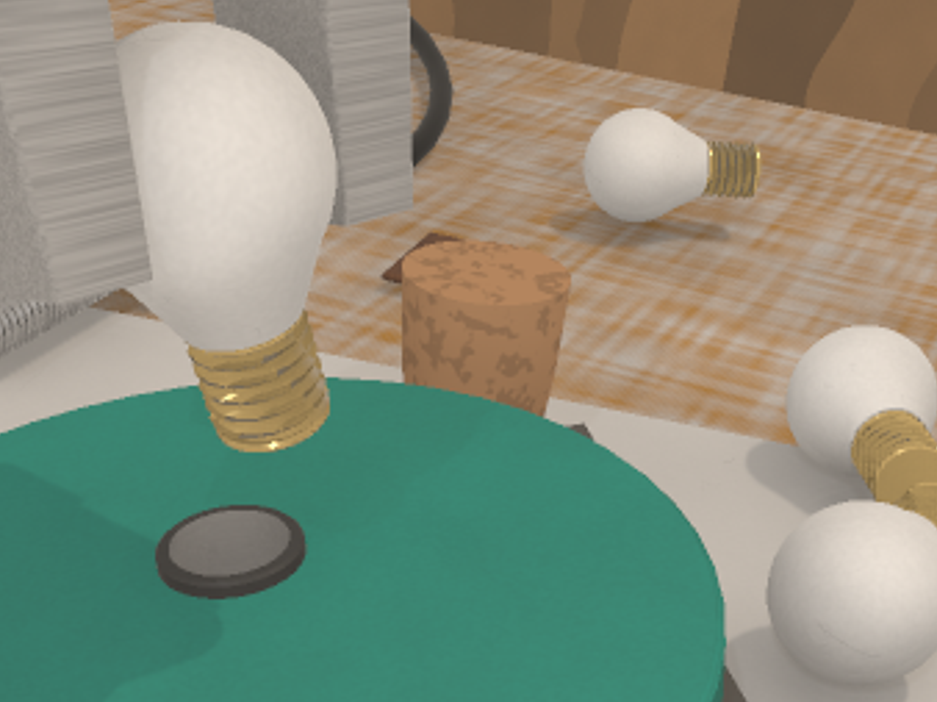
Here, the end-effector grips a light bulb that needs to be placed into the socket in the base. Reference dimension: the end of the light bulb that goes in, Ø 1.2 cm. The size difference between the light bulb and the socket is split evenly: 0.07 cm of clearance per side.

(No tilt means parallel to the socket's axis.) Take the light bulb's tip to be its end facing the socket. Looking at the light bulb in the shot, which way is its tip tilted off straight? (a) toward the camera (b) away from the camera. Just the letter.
b
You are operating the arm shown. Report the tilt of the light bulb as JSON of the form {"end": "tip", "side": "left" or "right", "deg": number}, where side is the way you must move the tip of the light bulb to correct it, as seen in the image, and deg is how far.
{"end": "tip", "side": "left", "deg": 7}
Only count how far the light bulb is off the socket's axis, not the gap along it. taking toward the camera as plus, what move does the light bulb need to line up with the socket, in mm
-10 mm
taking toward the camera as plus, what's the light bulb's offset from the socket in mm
+10 mm
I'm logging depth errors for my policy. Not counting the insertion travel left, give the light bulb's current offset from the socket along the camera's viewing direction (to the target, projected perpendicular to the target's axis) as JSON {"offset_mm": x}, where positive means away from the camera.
{"offset_mm": -10}
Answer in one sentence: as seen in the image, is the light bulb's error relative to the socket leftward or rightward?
Its error is rightward.
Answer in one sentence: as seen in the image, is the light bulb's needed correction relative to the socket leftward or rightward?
Its needed correction is leftward.
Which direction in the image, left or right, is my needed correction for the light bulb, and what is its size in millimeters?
Left, 7 mm
